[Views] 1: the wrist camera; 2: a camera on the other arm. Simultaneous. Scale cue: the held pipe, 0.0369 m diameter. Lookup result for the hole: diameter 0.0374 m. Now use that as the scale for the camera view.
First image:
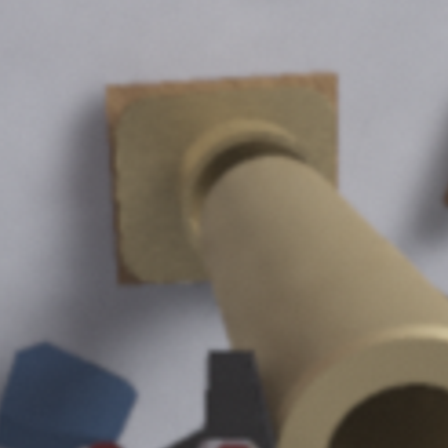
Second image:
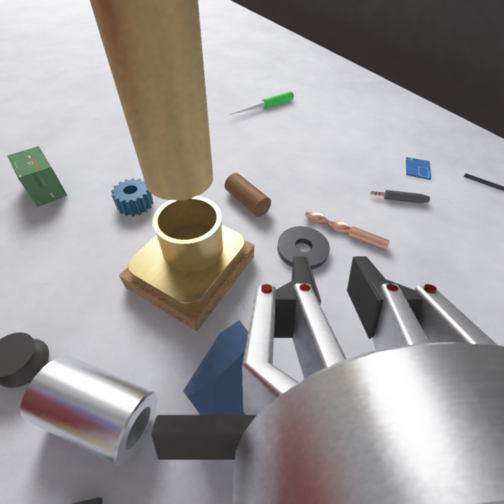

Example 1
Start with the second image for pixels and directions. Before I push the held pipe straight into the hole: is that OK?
Yes. It's lined up and straight, so slide it straight in.
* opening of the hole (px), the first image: (255, 205)
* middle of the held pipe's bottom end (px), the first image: (269, 228)
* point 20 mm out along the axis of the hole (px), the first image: (264, 220)
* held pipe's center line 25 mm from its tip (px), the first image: (284, 252)
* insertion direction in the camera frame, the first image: [0.00, -0.31, 0.95]
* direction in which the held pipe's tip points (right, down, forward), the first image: [0.01, -0.32, 0.95]
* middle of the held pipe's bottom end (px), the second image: (179, 178)
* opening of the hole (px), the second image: (187, 217)
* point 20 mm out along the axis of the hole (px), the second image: (182, 193)
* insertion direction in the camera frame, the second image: [-0.03, 0.63, 0.77]
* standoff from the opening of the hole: 30.6 mm
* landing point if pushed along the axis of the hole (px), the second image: (187, 217)
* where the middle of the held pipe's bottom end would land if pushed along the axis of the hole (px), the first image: (255, 205)
